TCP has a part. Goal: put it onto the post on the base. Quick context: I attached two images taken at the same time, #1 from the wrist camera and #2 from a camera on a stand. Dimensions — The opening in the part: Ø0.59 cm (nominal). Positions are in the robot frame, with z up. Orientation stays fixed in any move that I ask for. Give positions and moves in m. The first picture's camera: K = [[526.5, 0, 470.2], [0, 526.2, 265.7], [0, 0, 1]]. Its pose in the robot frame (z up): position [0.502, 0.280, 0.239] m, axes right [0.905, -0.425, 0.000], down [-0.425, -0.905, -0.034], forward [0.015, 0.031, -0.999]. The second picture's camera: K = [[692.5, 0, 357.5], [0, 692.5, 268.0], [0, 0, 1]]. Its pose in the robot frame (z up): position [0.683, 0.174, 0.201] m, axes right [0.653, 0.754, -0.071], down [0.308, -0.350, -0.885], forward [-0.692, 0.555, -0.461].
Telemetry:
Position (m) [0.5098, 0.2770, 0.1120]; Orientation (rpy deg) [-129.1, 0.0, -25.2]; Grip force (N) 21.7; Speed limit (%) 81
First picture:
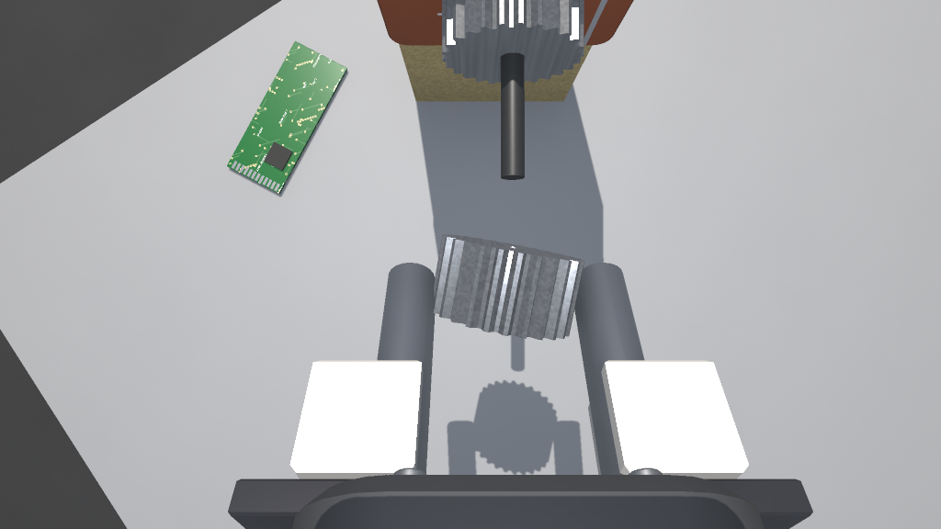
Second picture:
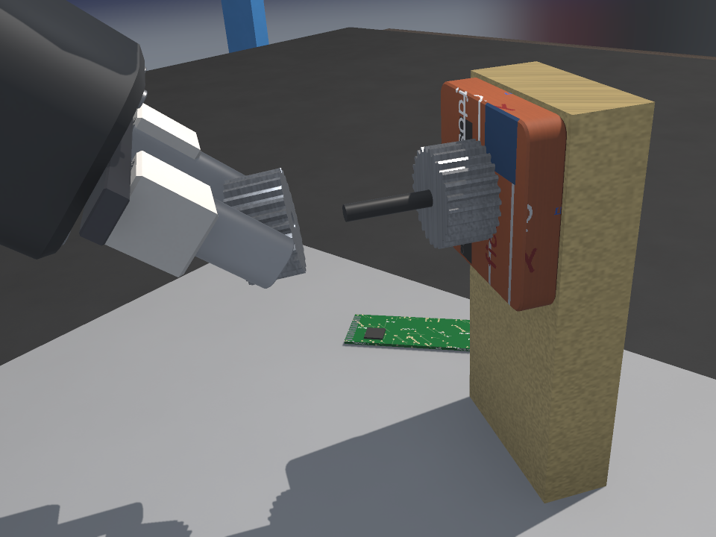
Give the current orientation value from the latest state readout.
[-129.1, 0.0, -25.2]
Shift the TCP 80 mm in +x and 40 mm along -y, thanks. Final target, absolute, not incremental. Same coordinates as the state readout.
[0.5898, 0.2370, 0.1120]
